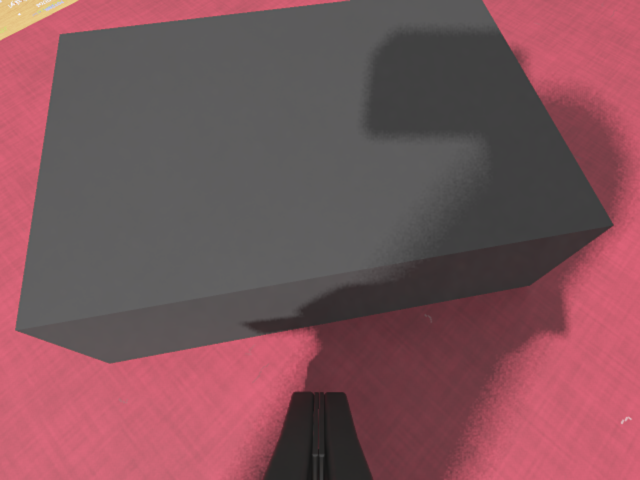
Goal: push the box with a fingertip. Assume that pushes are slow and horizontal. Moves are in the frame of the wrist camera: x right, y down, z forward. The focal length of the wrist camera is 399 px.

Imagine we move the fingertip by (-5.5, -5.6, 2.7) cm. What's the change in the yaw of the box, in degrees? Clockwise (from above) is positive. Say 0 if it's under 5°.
20

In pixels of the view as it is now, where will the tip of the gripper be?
(203, 269)

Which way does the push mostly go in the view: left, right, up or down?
up

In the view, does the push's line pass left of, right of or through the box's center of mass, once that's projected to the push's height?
Left of it
